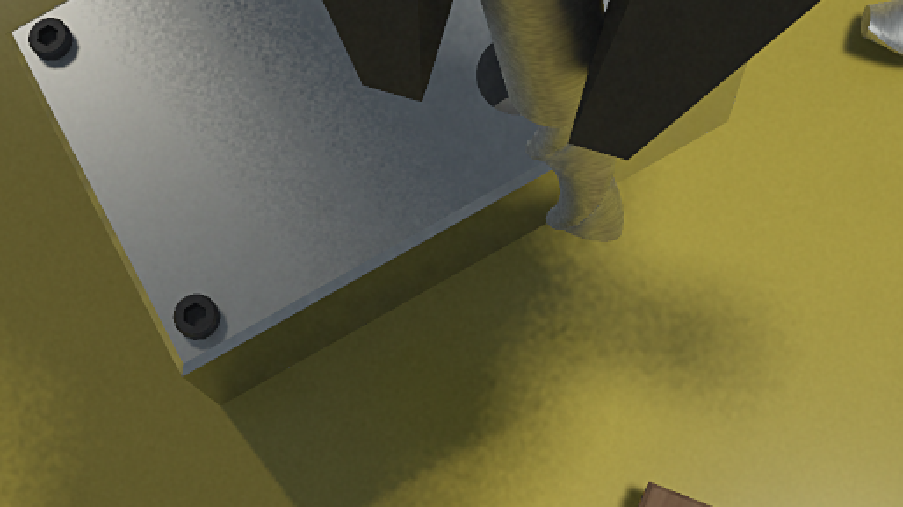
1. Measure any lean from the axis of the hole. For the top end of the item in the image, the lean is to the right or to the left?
left
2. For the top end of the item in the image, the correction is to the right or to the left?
right
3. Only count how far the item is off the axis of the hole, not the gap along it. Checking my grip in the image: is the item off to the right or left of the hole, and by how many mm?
Right, 8.2 mm
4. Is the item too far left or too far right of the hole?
right
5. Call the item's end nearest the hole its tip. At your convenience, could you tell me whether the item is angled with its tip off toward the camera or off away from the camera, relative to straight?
Away
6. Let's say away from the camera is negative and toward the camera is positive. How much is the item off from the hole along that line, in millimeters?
+23.7 mm
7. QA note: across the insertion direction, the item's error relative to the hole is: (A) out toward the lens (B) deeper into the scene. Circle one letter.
A
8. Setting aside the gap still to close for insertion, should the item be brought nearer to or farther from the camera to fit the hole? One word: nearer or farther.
farther
